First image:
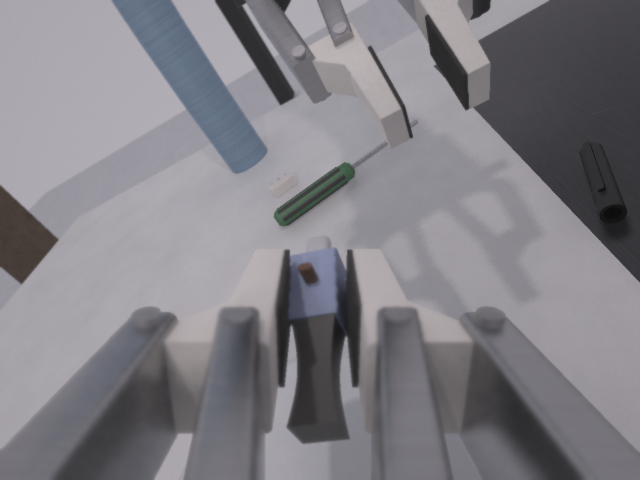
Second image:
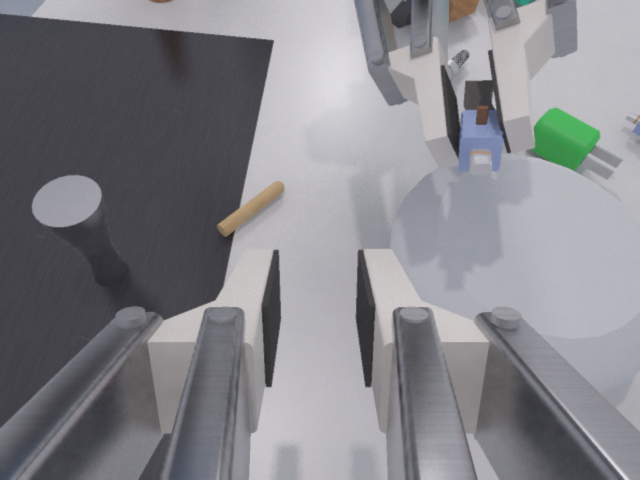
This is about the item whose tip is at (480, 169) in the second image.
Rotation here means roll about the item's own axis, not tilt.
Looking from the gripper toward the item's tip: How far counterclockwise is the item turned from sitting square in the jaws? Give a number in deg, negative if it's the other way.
+17
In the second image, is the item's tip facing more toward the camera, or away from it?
Toward
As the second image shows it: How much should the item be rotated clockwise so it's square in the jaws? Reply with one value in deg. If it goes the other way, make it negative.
-17
